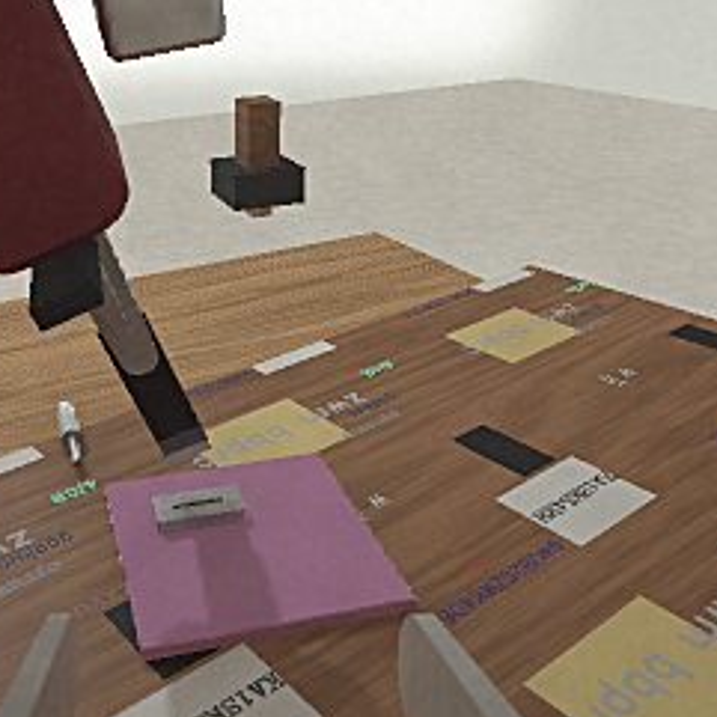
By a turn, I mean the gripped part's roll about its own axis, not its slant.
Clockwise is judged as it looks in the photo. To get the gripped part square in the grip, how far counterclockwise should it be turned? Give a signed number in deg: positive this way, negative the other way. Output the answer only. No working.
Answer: 2
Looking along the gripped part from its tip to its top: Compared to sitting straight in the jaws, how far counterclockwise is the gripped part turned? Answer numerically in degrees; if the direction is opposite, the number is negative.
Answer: 2
